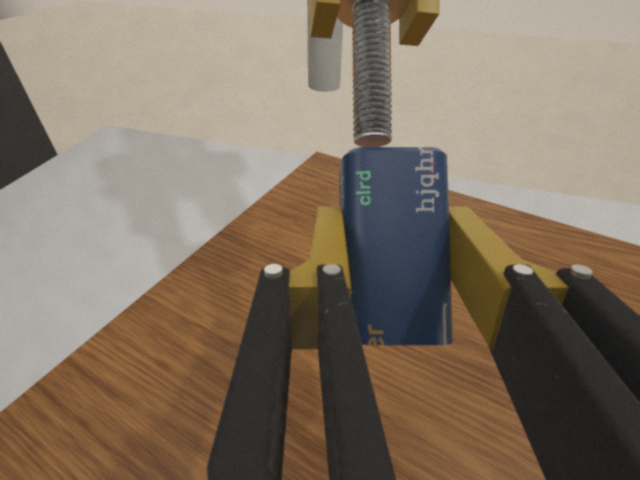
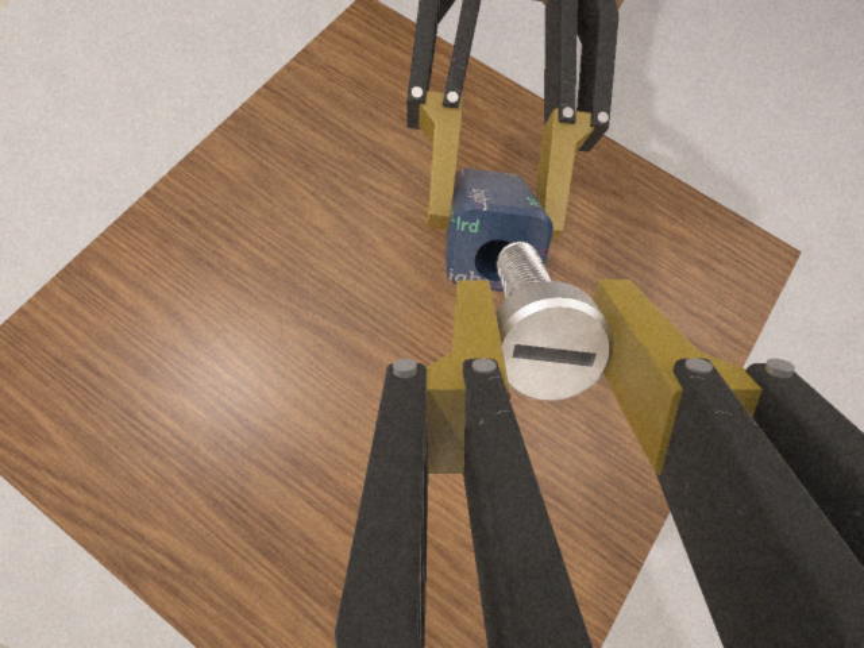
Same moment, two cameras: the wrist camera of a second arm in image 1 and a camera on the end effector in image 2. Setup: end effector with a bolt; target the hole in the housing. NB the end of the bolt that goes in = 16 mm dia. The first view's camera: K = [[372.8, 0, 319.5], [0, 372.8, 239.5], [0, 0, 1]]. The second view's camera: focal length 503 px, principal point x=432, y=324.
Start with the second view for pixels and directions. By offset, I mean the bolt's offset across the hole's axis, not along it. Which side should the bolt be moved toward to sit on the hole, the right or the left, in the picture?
left
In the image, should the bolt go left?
Yes
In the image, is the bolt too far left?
No
